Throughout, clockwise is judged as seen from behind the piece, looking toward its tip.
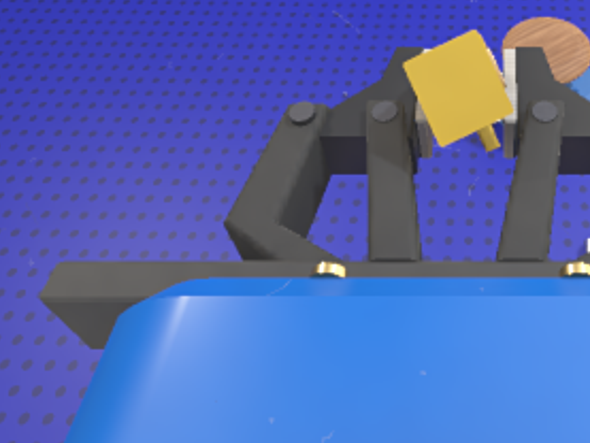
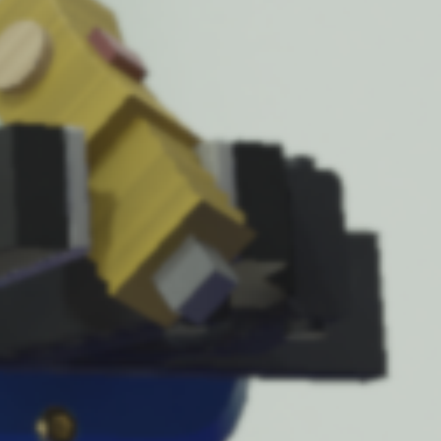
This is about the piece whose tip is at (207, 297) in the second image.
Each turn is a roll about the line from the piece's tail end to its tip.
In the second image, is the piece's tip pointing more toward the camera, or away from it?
Toward
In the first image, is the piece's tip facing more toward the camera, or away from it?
Away
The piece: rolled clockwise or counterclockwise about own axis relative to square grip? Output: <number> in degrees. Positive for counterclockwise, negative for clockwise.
+25
